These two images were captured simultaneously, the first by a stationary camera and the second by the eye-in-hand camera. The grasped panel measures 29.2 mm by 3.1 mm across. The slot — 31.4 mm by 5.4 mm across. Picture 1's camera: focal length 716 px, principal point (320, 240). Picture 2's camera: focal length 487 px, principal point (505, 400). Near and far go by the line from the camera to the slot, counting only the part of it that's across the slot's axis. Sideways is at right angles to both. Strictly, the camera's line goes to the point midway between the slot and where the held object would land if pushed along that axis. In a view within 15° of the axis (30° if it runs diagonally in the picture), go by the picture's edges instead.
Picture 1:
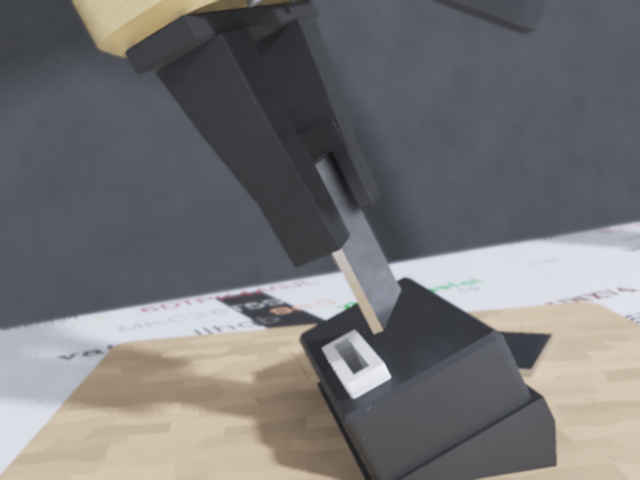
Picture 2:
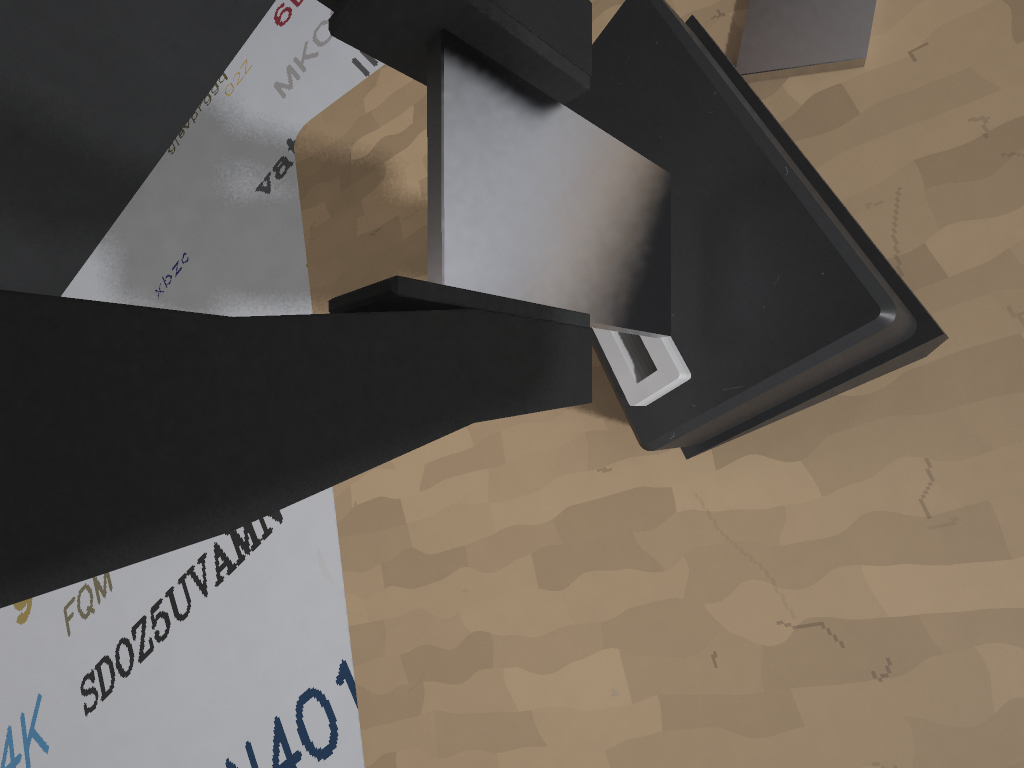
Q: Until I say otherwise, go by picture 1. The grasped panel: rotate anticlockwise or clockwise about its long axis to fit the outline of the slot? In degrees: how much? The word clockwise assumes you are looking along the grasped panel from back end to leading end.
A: 29° anticlockwise
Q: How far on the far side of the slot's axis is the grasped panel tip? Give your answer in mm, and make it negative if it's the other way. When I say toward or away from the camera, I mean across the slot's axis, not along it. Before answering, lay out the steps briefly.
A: Picture 1: leading end at (388, 311), slot at (350, 355)
Picture 2: leading end at (663, 257), slot at (614, 314)
Let g be the gap along the axis, d the offset away from picture 1's camera, and s the offset to the right in picture 1
s ≈ 16.6 mm
In picture 1 it looks 6.3 mm out along the axis: 0.94 g + 0.34 d - 0.01 s = 6.3
In picture 2 it looks -11.7 mm across the axis (down is positive): -0.76 d - 0.66 s = -11.7
Solving: g = 6.5 mm, d = 1.0 mm
=> 1.0
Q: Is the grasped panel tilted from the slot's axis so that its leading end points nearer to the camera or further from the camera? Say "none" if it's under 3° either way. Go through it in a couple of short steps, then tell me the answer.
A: Leading end at (388, 311)
20 mm back along its center line: (359, 254)
If it were straight, that would be at (359, 254)
The difference has a component of 0.1 px nearer to the camera
At about 0.77 px/mm, that's 0.1 / 0.77 = 0.1 mm
Its back end leans asin(0.1 / 20) = 0° that way
=> none
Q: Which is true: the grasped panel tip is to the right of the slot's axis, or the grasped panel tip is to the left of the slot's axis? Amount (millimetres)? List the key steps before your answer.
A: Leading end at (388, 311), slot at (350, 355)
Gap along the axis ≈ 6.5 mm
Pushed straight in, it lands at (397, 329)
Its miss has a component of 54.0 px to the right
Scale that way ≈ 3.25 px/mm
Offset = 54.0 / 3.25 = 16.6 mm
=> 16.6 mm right
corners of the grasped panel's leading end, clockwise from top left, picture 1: (392, 293), (401, 290), (383, 331), (374, 334)
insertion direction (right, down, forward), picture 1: [0.45, 0.87, 0.19]
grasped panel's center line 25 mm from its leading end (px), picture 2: (578, 223)
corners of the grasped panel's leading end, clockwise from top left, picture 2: (655, 179), (671, 174), (671, 336), (655, 338)
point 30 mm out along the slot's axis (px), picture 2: (514, 292)
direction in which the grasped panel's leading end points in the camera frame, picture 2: [0.73, 0.00, 0.69]
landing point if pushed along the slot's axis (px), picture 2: (680, 264)
